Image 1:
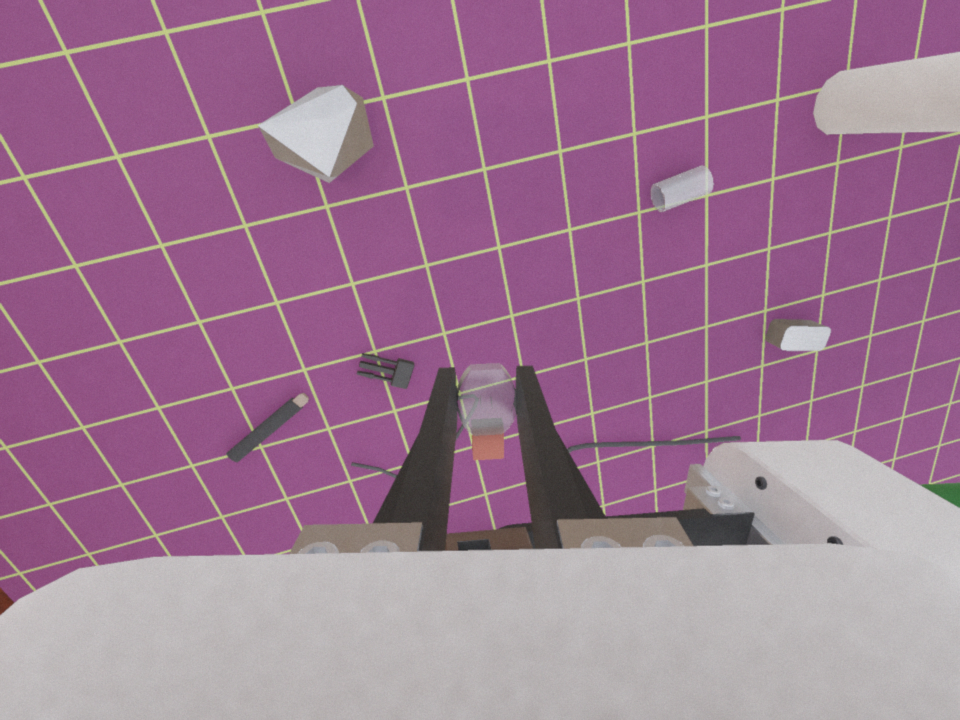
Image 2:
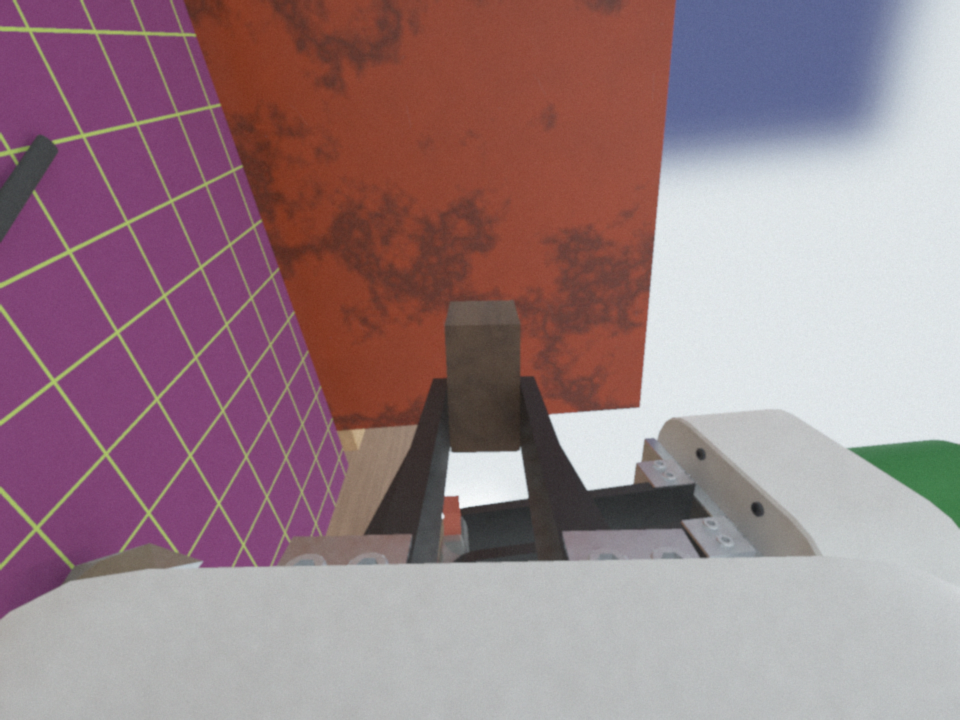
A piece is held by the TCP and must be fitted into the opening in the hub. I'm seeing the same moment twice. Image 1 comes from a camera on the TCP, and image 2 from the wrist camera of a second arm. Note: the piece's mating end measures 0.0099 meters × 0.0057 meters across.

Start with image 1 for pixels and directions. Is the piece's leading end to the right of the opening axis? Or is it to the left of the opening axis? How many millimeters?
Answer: 4.0 mm right
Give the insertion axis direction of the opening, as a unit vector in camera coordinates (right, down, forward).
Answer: [-0.01, 0.94, 0.33]
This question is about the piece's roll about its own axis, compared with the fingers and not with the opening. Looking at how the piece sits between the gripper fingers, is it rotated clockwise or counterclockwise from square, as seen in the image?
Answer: Counterclockwise
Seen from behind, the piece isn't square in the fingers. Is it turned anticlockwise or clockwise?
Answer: anticlockwise
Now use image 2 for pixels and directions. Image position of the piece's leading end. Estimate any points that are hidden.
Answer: (451, 504)
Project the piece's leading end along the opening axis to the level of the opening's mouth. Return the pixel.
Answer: (447, 433)
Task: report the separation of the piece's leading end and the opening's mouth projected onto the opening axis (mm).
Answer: 27.1
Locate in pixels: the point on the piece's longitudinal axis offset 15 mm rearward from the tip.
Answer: (452, 538)
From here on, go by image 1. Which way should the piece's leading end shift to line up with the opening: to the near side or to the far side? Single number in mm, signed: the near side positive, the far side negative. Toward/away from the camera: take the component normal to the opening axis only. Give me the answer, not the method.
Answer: 10.9
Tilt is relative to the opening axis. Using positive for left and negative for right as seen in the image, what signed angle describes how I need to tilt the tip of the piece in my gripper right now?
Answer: 2°
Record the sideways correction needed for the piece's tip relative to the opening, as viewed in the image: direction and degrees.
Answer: Left, 2°
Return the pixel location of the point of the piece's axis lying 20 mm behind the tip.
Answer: (486, 398)
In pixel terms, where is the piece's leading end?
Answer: (487, 455)
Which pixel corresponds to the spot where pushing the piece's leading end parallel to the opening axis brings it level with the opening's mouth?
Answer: (486, 524)
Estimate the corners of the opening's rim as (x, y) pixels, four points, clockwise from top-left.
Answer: (457, 541), (488, 539), (491, 551), (459, 554)
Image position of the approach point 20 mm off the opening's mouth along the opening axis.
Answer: (474, 493)
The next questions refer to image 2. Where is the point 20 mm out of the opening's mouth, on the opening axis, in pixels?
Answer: (480, 476)
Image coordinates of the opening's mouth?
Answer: (479, 424)
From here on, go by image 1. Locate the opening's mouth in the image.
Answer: (474, 546)
